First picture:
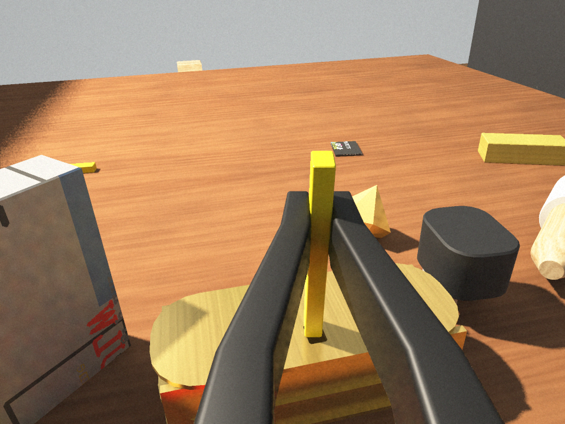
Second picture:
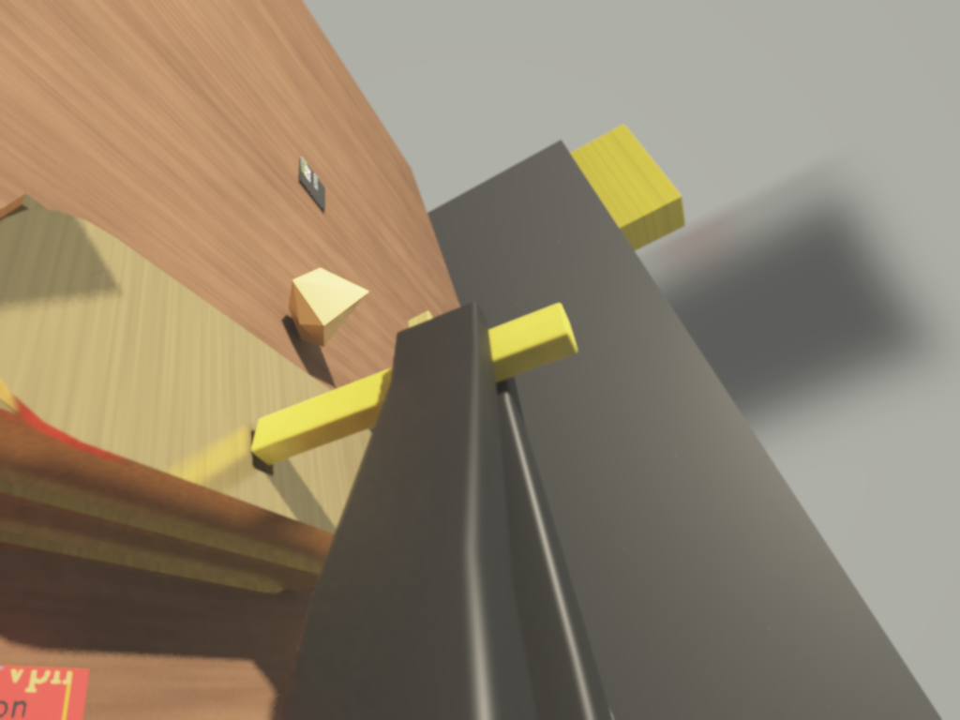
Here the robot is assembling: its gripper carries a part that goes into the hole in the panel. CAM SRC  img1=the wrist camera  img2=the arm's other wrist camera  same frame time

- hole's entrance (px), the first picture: [314, 333]
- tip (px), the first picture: [312, 327]
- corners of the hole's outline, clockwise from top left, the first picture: [302, 325], [319, 322], [327, 341], [309, 344]
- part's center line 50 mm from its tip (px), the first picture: [319, 217]
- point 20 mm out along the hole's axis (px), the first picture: [315, 289]
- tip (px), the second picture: [263, 442]
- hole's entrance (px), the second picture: [262, 452]
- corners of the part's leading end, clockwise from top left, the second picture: [258, 417], [276, 433], [269, 466], [249, 451]
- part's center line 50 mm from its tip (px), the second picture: [473, 363]
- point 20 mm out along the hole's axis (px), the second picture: [341, 413]
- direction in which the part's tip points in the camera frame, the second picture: [-0.91, 0.35, 0.23]
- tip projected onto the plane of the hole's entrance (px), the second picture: [261, 443]
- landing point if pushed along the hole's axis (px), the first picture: [312, 328]

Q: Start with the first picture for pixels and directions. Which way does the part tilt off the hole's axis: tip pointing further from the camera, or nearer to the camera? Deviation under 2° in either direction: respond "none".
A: further

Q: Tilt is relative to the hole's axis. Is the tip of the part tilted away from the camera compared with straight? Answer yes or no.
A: yes

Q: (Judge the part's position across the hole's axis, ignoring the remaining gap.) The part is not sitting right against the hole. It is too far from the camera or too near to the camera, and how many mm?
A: Too far from the camera, by 2 mm.

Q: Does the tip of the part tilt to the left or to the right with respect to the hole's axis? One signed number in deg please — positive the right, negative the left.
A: -2

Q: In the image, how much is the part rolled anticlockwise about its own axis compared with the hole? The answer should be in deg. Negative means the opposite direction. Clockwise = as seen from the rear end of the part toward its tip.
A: -13

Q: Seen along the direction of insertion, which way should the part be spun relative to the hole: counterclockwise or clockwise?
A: It should be spun counterclockwise.
